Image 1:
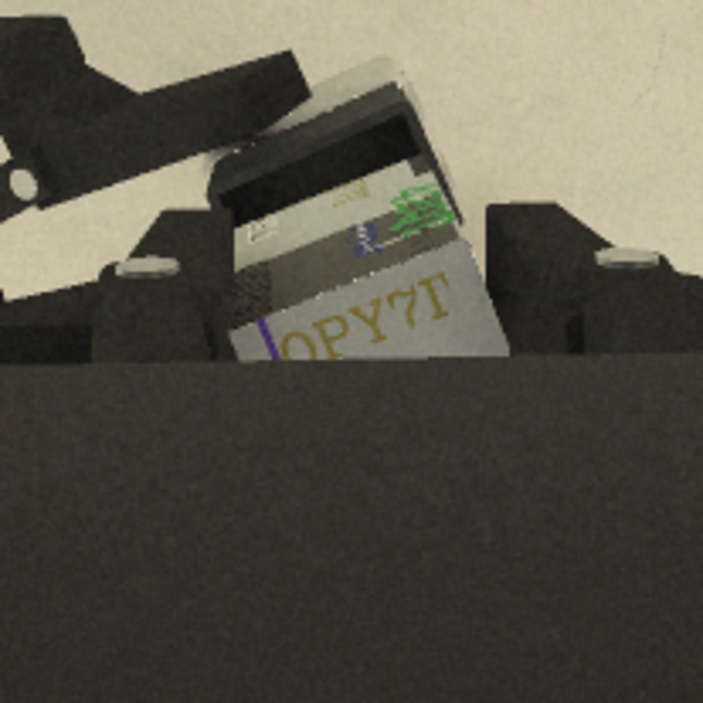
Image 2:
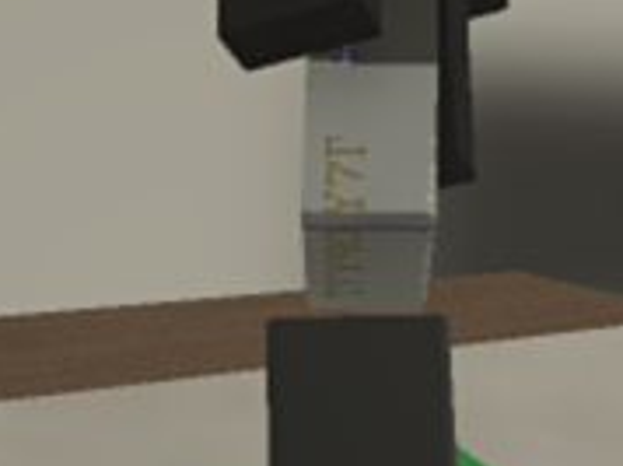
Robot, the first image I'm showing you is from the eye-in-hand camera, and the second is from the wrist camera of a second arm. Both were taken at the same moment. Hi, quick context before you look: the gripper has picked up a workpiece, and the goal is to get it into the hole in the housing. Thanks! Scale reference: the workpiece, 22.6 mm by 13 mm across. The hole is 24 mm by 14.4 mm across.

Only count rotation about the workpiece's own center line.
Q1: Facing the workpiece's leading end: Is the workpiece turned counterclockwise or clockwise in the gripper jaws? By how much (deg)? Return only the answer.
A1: 21° clockwise
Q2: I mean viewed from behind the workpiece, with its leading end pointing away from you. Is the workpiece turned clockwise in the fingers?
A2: No
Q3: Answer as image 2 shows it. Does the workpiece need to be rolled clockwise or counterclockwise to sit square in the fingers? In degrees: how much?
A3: 21° counterclockwise
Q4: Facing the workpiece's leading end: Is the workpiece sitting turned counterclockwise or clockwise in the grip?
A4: Clockwise
